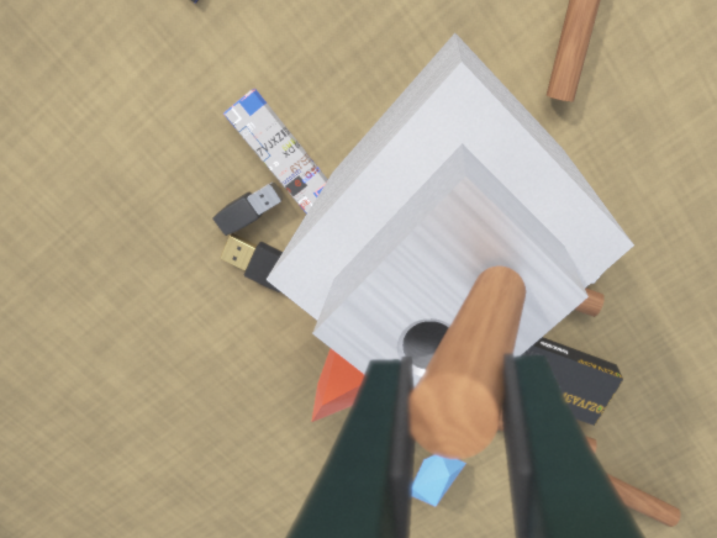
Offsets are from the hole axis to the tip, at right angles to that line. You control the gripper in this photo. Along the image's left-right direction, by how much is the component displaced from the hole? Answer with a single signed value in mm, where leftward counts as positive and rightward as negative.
-16 mm

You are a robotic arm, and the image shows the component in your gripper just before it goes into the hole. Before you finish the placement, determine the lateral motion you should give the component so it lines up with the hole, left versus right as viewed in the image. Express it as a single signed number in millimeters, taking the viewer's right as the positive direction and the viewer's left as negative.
-16 mm

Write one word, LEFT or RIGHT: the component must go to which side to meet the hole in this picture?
LEFT

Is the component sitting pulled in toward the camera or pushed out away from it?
Pulled in toward the camera, 14 mm.

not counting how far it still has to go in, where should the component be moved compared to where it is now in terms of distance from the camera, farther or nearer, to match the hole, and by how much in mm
farther, 14 mm

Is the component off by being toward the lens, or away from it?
Toward the lens, 14 mm.

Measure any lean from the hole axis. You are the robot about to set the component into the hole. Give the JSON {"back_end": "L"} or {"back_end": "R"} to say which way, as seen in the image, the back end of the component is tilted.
{"back_end": "L"}

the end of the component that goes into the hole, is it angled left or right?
right

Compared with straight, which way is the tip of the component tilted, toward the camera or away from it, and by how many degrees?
Away from the camera, 10°
